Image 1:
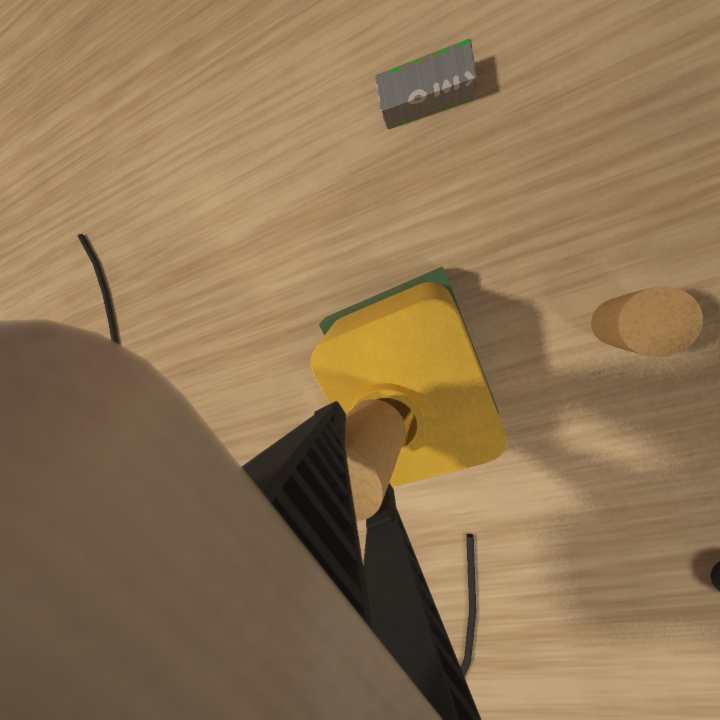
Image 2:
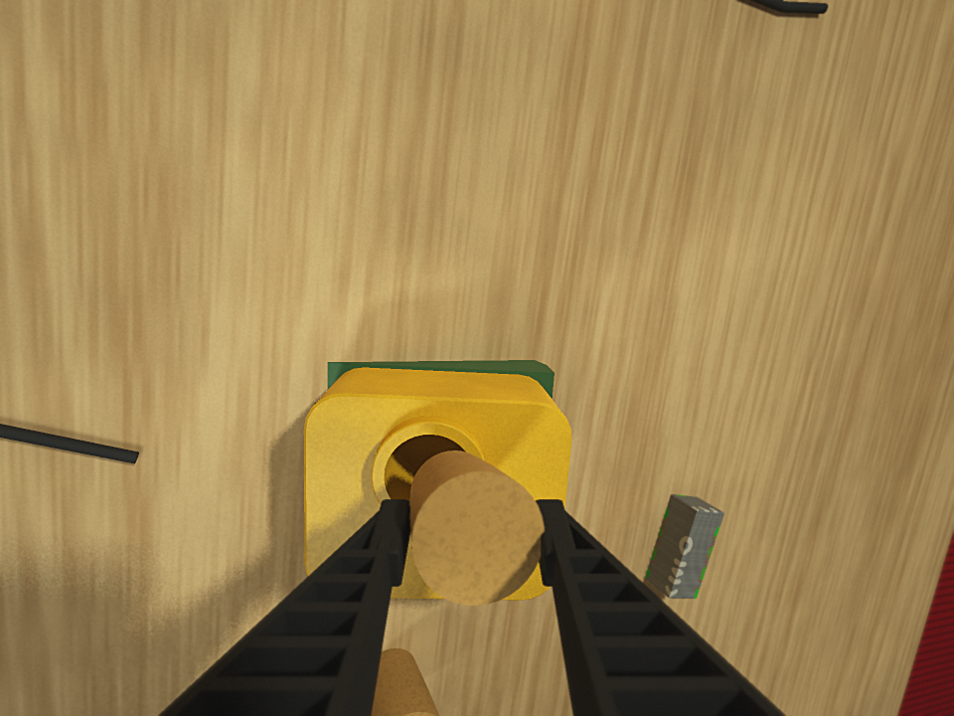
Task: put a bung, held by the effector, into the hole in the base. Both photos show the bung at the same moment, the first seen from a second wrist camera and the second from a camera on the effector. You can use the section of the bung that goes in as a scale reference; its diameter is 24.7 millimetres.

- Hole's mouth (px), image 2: x=429, y=477
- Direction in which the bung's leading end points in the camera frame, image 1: [0.37, -0.31, 0.88]
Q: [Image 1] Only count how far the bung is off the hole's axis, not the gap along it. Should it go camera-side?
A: No.
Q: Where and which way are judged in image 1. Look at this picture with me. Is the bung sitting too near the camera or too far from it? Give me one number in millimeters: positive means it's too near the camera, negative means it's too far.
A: +5 mm
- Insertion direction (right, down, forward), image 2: [-0.05, -0.20, 0.98]
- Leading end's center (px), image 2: x=453, y=493
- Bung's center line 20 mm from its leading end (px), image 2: x=466, y=516
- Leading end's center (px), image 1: x=376, y=426
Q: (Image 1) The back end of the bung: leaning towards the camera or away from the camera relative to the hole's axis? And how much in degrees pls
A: 1° towards
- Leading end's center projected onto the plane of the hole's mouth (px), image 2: x=452, y=477
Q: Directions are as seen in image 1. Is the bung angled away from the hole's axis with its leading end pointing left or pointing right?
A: Right
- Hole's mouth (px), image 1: x=386, y=424
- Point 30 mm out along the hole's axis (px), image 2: x=425, y=532
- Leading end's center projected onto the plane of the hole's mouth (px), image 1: x=379, y=412
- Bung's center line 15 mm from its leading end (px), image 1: x=363, y=447
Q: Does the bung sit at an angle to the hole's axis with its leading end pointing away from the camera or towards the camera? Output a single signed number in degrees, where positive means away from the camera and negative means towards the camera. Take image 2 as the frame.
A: 11
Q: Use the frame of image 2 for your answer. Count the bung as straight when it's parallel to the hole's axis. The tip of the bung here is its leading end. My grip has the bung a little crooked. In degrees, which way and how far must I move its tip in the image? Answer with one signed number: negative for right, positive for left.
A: -7°
